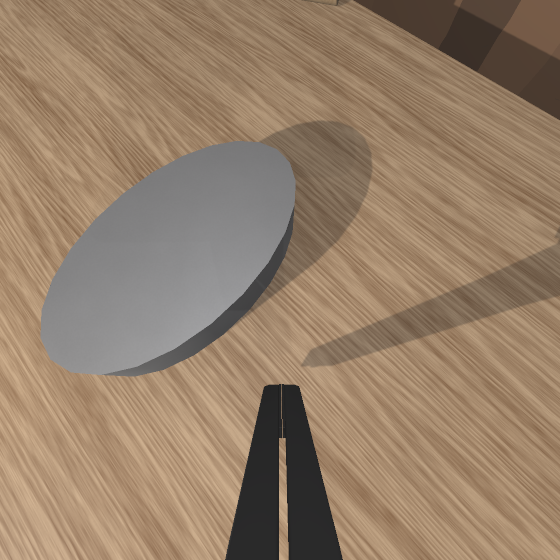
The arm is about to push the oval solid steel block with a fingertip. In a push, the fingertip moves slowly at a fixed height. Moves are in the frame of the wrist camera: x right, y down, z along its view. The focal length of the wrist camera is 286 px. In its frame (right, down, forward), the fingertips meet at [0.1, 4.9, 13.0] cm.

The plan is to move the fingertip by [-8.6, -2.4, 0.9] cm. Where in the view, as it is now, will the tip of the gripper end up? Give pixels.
[104, 332]

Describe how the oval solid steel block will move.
It slides, and turns clockwise by about 20° (seen from above).

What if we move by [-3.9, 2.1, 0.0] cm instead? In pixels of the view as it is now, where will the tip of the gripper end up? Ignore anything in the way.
[194, 434]
